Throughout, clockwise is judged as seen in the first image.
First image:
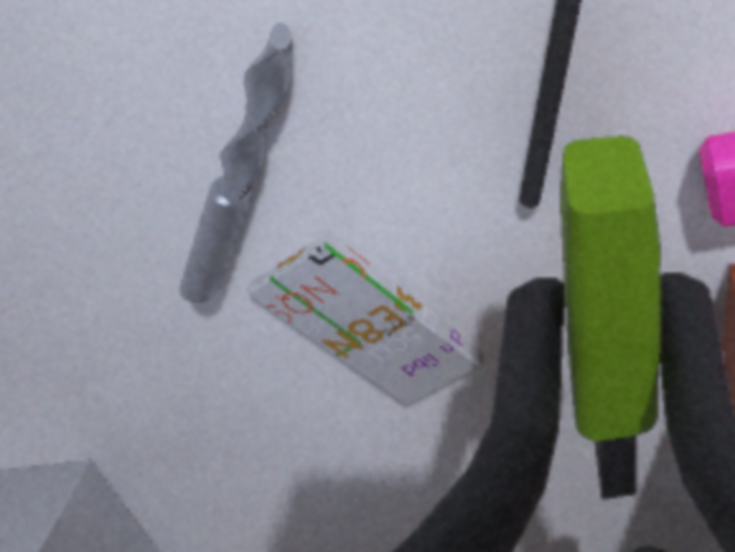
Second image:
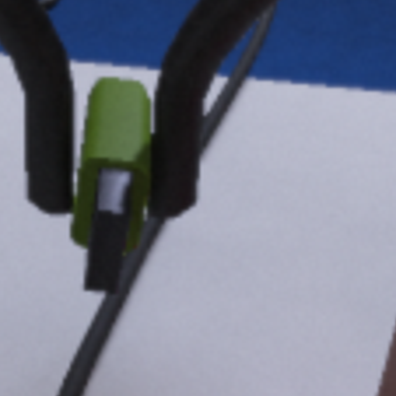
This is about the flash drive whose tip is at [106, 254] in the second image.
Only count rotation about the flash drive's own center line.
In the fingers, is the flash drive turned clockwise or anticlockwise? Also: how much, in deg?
Anticlockwise, 7°
